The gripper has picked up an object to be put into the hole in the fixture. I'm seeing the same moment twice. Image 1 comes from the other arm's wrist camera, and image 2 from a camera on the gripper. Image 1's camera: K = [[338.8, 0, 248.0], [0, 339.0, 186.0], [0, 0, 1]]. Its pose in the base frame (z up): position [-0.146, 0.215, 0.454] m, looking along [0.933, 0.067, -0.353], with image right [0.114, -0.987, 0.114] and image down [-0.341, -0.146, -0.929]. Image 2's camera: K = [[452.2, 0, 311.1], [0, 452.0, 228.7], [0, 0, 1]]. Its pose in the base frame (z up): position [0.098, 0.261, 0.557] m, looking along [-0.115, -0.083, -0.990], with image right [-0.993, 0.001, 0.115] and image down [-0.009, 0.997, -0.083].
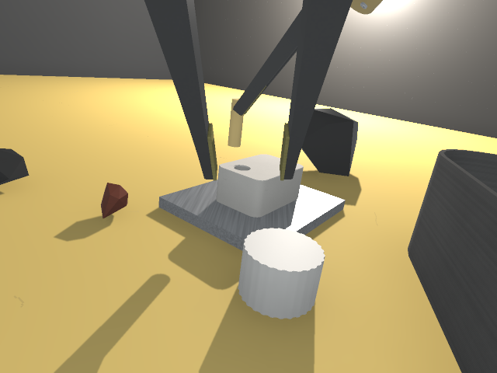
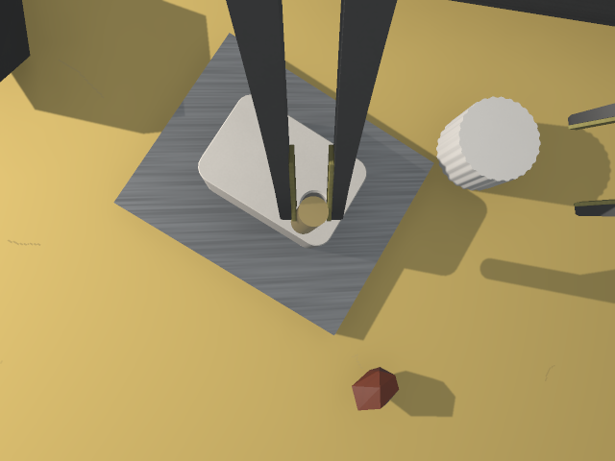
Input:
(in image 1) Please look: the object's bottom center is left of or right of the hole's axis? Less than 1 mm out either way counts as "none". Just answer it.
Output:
Left

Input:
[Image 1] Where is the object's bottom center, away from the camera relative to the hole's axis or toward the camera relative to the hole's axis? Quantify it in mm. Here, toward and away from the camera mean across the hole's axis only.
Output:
6.8 mm away

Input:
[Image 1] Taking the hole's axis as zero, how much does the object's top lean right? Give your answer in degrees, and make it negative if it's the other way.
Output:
0
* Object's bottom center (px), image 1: [234, 145]
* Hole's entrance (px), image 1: [241, 167]
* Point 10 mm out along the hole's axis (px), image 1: [243, 153]
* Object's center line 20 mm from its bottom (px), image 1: [236, 116]
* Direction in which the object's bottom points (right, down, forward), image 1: [-0.11, 0.93, 0.35]
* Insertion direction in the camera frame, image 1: [-0.11, 0.93, 0.35]
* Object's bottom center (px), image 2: [303, 221]
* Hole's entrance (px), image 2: [314, 205]
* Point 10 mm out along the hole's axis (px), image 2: [318, 202]
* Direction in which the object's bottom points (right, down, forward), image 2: [-0.11, 0.08, 0.99]
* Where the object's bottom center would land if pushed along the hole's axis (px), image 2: [299, 225]
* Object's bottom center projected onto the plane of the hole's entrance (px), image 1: [232, 163]

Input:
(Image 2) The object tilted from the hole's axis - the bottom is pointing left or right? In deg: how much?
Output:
0°
